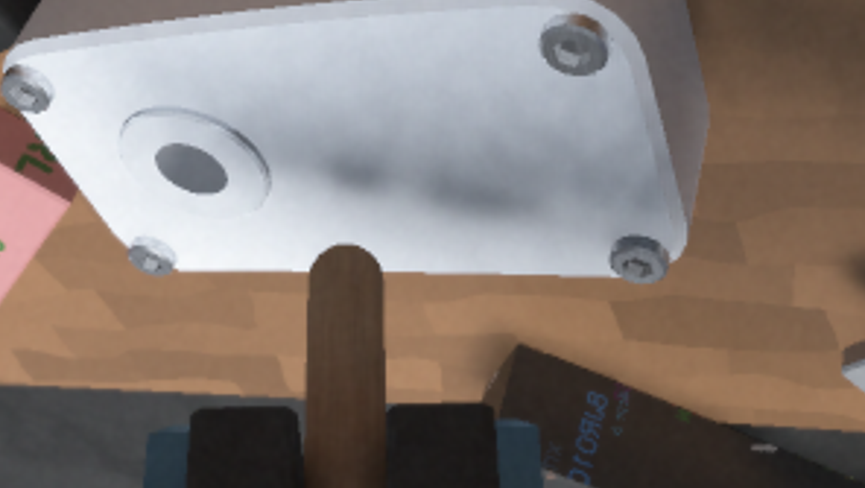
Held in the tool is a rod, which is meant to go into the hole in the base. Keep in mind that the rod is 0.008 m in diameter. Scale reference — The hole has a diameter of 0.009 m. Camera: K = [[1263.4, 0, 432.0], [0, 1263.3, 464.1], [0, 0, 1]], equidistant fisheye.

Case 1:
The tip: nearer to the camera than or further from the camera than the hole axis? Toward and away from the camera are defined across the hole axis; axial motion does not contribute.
Nearer
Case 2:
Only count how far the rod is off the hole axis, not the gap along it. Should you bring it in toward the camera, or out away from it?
Out away from it
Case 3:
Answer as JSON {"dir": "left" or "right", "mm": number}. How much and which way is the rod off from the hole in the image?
{"dir": "right", "mm": 19}
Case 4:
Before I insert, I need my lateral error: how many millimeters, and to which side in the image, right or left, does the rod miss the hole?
19 mm, right
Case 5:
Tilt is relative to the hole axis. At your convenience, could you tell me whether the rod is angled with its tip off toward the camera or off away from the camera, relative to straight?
Away
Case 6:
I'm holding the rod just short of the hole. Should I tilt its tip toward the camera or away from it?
Toward the camera.
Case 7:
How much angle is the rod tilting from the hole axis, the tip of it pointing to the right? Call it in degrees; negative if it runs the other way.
-15
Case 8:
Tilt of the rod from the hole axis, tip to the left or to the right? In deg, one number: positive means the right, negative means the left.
-15
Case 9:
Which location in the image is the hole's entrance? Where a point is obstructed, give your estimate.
(191, 169)
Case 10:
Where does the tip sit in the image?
(346, 252)
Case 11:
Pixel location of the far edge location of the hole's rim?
(184, 190)
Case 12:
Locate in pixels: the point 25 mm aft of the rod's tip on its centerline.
(345, 457)
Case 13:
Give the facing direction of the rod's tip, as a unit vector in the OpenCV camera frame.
[-0.03, -0.88, 0.48]
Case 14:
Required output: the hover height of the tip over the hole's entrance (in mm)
8 mm
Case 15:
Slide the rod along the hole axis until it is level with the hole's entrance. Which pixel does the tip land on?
(367, 195)
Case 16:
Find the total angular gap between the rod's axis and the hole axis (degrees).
17°
